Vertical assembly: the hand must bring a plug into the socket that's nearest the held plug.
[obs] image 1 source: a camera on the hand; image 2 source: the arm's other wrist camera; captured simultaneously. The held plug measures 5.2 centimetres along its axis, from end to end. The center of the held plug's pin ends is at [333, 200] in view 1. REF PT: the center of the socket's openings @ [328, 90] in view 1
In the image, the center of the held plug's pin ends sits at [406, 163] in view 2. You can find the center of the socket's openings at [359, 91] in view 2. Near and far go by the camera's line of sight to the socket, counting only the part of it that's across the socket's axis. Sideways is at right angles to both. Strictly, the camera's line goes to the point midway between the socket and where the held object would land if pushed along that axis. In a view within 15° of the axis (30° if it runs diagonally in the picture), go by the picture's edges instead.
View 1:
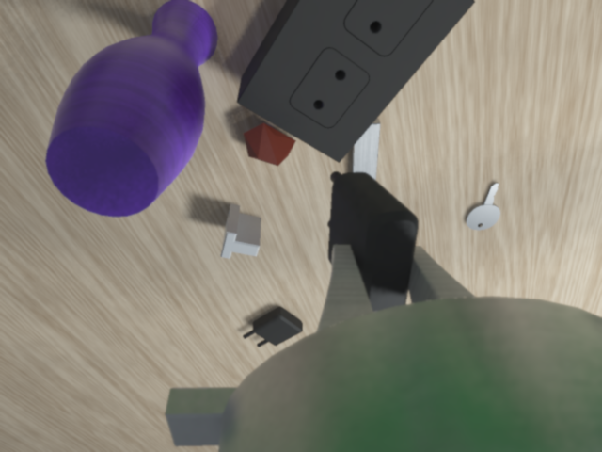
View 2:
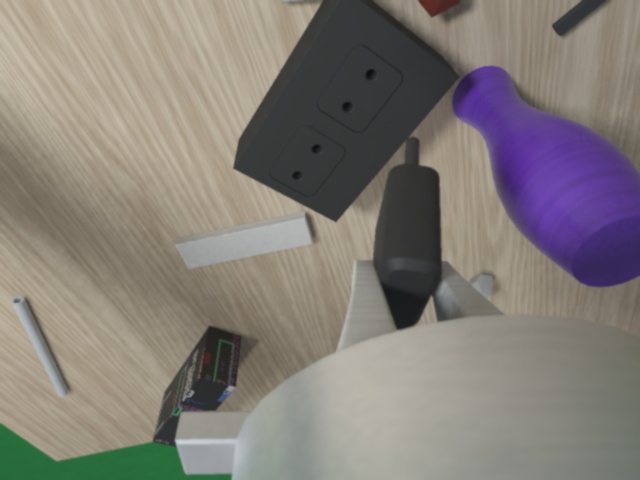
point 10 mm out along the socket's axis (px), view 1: [330, 98]
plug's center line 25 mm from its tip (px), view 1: [356, 229]
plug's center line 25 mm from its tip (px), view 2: [404, 221]
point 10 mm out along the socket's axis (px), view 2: [361, 99]
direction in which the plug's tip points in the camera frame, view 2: [0.14, -0.79, 0.59]
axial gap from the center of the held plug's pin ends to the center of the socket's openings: 84.5 mm
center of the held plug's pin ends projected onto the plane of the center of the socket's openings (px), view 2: [370, 75]
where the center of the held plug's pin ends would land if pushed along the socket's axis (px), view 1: [318, 104]

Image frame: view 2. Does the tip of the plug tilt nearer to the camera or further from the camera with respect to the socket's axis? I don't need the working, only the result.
nearer

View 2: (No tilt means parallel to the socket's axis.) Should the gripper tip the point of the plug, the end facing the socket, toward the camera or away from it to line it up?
Away from it

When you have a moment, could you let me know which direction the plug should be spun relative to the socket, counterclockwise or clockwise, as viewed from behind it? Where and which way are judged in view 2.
Clockwise

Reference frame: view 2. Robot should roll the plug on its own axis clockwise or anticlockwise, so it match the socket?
clockwise

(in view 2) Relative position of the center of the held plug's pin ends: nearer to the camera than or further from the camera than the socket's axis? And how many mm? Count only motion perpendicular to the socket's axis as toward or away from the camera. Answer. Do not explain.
nearer, 5.1 mm
